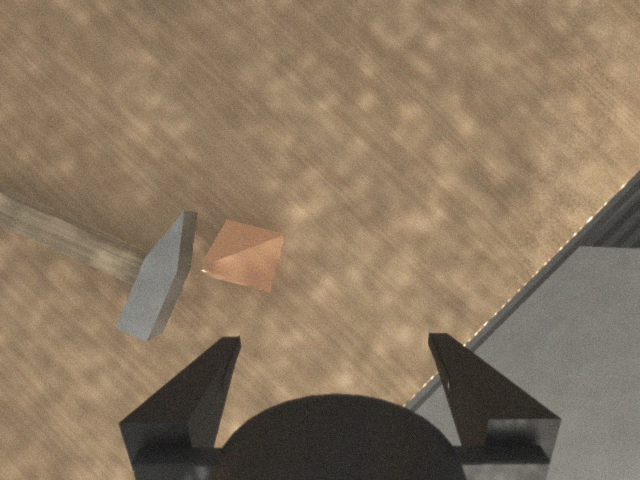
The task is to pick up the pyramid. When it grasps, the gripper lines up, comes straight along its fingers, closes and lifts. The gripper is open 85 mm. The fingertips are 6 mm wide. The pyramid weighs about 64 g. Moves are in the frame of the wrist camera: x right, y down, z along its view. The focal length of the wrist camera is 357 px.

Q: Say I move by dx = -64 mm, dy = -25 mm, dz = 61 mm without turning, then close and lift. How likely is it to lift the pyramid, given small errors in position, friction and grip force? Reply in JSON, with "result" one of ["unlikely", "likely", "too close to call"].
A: {"result": "likely"}
